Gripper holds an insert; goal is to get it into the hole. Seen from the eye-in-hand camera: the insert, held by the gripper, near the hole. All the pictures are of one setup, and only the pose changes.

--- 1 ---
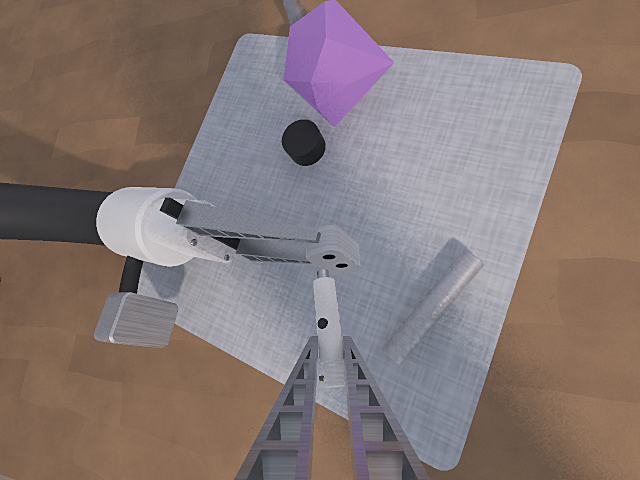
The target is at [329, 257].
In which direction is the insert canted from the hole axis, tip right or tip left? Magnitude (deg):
left, 4 degrees
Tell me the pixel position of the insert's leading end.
[322, 271]
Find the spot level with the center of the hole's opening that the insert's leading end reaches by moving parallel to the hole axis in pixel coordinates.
[322, 255]

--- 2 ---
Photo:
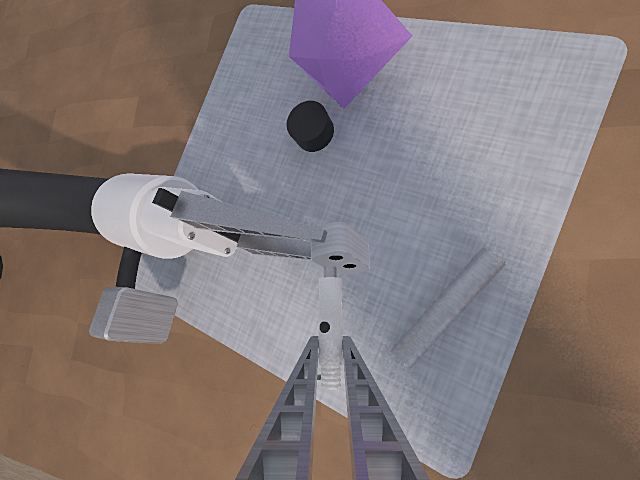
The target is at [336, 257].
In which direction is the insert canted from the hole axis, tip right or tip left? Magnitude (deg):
0 degrees
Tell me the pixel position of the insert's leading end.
[330, 267]
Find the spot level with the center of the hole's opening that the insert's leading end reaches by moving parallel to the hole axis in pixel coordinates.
[329, 259]

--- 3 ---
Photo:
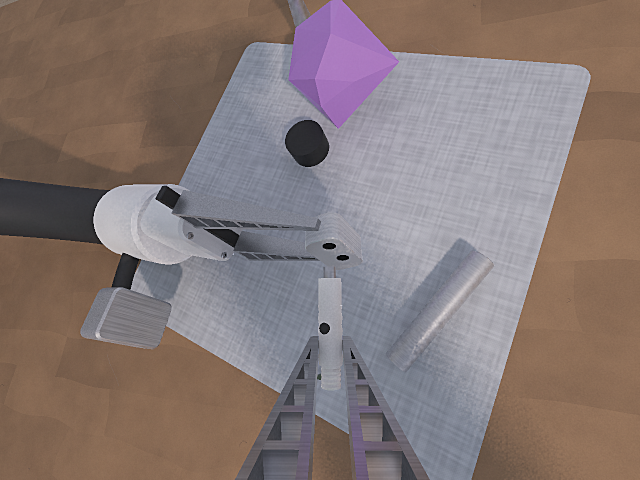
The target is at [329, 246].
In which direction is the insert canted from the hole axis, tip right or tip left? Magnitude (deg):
0 degrees
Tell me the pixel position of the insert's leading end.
[329, 267]
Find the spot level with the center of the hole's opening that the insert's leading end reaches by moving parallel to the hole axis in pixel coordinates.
[329, 244]

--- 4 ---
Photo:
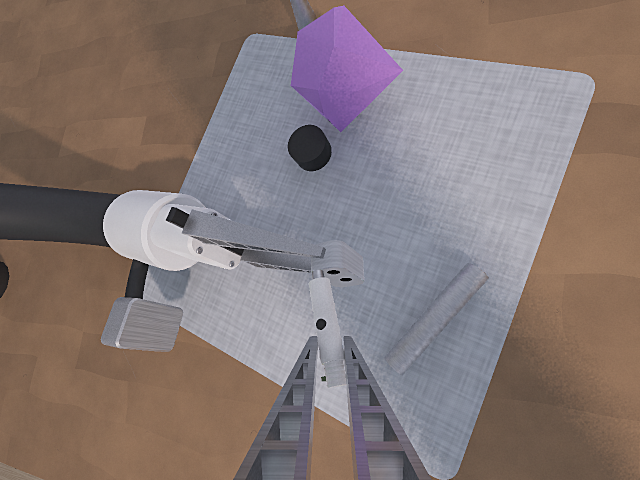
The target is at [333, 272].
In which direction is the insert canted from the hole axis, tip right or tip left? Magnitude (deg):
left, 10 degrees
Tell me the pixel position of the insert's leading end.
[317, 272]
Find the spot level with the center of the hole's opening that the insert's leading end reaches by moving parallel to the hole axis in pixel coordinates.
[317, 268]

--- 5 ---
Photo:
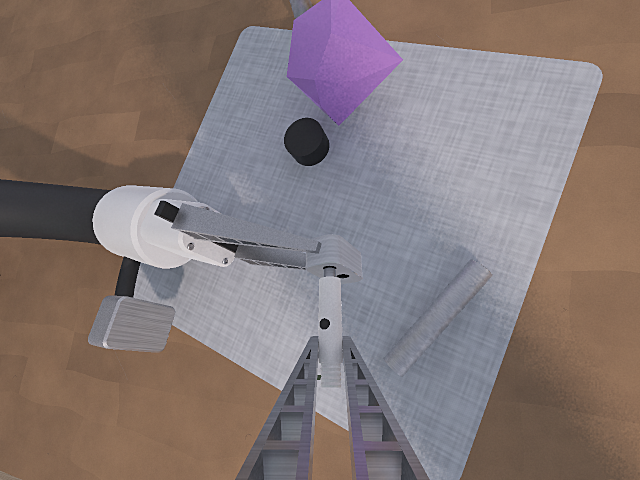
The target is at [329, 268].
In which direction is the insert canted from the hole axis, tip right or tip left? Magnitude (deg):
0 degrees
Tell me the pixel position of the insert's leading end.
[329, 269]
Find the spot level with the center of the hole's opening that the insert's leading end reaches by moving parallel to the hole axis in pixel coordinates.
[329, 268]

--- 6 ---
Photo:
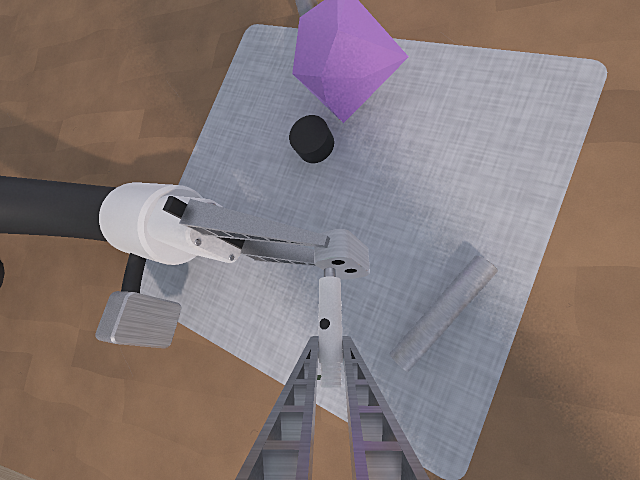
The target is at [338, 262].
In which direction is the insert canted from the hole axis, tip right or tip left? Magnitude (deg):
0 degrees
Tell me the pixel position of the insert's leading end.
[329, 269]
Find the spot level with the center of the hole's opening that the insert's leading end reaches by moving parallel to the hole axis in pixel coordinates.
[329, 262]

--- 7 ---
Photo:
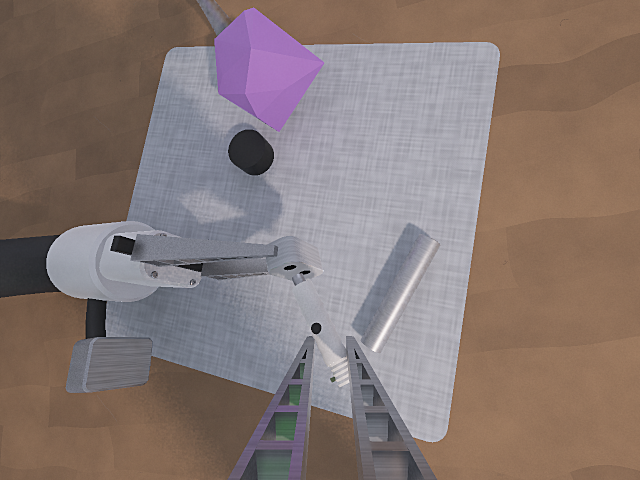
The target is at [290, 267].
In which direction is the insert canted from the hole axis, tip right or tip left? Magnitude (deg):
left, 14 degrees
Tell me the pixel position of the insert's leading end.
[297, 276]
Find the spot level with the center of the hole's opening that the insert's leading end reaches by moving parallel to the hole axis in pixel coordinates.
[294, 259]

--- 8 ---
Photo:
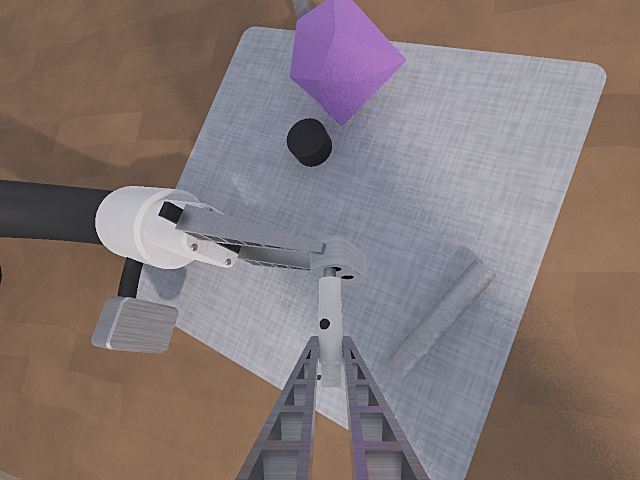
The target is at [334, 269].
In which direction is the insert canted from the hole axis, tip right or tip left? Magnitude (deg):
0 degrees
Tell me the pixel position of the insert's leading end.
[329, 269]
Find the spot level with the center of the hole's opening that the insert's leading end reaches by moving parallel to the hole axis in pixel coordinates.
[329, 269]
